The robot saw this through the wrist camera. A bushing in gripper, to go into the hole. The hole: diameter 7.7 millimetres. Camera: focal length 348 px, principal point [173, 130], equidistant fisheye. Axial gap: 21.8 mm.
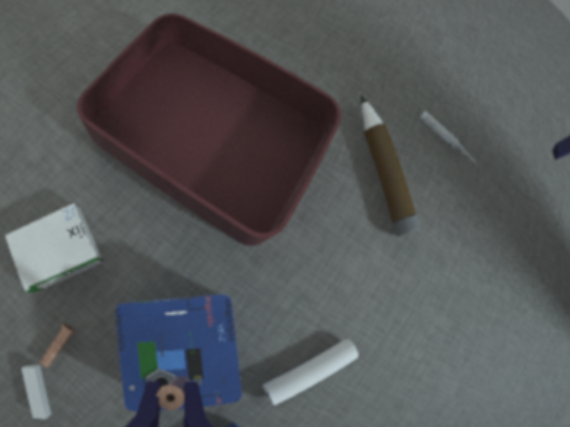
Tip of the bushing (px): [181, 383]
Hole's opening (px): [161, 384]
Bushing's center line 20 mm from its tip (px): [174, 392]
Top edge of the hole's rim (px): [161, 377]
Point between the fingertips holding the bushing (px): [172, 393]
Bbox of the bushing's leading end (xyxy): [173, 375, 190, 390]
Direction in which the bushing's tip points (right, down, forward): [0.15, 0.51, 0.85]
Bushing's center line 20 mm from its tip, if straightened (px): [181, 396]
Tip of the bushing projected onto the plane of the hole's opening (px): [182, 372]

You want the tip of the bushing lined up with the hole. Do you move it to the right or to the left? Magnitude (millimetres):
Left, 10.0 mm

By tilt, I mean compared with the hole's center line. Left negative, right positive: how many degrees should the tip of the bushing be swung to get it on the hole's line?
-7°

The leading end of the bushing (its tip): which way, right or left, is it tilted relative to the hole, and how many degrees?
Right, 7°

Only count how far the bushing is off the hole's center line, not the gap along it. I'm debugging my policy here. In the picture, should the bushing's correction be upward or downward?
Downward

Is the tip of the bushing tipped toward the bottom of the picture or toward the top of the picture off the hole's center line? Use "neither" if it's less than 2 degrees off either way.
Down

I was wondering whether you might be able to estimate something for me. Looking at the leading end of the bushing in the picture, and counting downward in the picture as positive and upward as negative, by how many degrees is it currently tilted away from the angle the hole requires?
+5°
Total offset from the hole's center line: 12.2 mm
